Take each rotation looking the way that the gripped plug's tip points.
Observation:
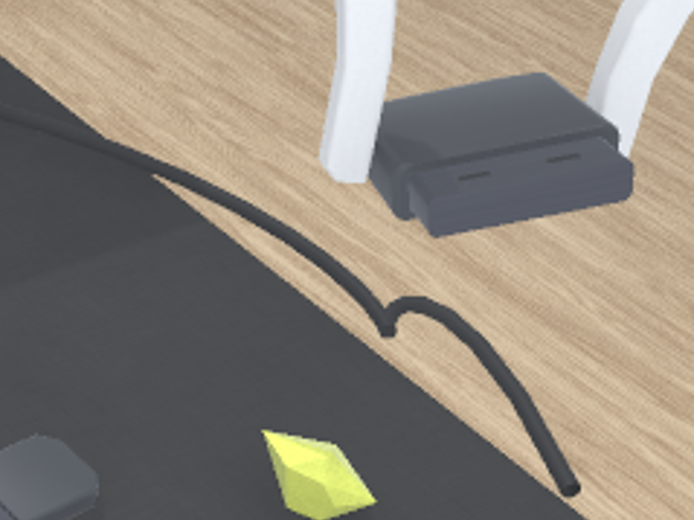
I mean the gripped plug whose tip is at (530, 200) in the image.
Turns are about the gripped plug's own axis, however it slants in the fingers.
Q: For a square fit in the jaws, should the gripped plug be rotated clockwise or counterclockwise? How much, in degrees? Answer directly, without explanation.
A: Counterclockwise, 15 degrees
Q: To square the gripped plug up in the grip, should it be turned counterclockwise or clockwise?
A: Counterclockwise
